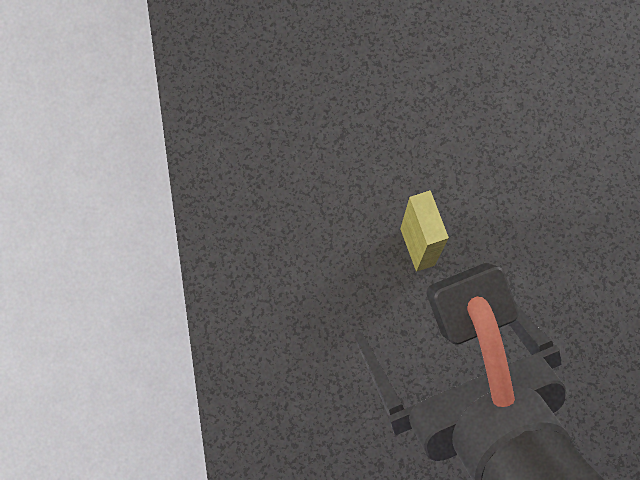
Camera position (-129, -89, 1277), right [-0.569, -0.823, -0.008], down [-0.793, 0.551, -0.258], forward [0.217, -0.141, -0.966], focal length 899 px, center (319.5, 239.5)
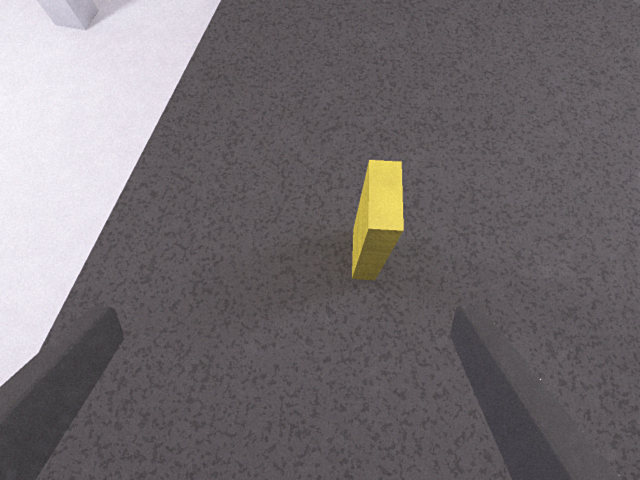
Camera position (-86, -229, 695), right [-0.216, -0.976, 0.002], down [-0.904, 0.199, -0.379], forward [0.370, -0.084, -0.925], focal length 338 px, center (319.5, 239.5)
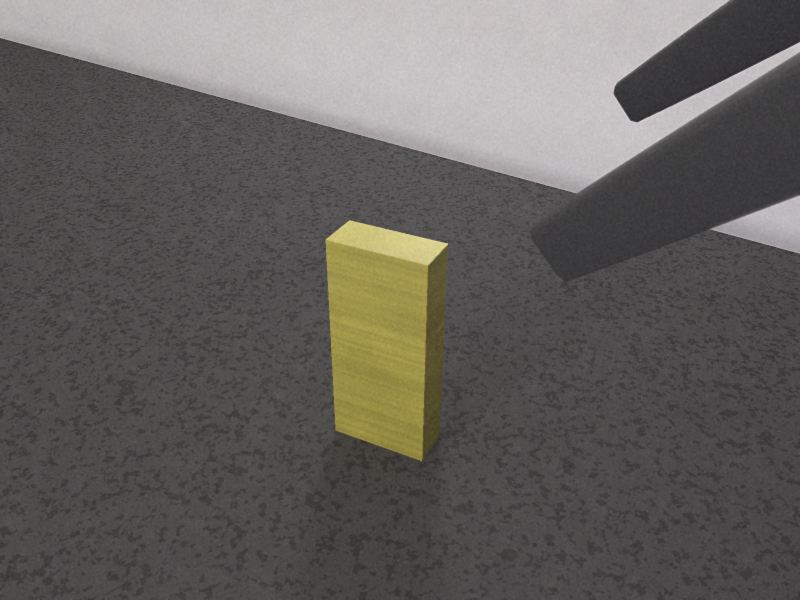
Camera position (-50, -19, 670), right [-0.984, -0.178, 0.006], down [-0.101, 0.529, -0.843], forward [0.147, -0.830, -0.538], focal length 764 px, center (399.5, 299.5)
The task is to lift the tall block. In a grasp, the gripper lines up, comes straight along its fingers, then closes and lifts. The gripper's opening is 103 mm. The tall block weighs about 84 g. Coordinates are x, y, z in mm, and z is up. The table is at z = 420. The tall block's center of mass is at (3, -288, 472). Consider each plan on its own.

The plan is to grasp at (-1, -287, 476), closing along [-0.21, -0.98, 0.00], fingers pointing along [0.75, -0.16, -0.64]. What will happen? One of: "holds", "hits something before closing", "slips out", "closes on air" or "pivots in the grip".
holds

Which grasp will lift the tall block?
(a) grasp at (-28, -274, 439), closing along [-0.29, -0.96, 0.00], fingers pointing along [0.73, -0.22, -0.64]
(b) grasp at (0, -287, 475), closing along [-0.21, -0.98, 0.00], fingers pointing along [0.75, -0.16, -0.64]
(b)

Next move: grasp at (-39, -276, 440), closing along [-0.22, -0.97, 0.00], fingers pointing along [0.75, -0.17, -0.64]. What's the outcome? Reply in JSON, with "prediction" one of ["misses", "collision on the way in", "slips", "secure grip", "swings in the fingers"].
{"prediction": "misses"}

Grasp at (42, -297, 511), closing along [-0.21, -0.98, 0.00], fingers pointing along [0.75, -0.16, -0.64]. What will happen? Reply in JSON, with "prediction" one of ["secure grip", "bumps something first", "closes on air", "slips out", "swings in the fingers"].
{"prediction": "secure grip"}

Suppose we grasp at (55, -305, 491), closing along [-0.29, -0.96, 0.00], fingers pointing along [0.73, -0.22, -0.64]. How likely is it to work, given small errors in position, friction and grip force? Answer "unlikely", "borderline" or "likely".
likely
